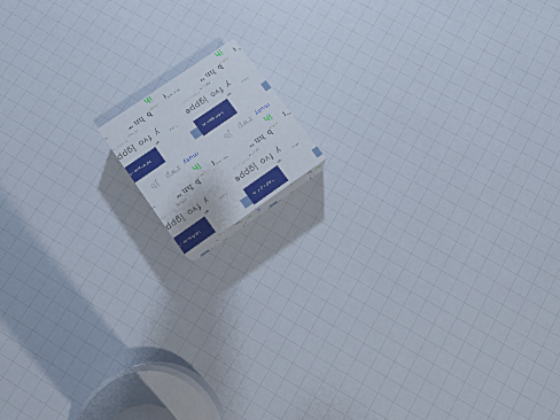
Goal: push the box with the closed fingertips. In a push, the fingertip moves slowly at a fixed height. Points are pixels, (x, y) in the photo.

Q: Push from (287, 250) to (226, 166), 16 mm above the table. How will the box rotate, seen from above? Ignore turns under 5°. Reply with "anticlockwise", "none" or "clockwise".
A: none
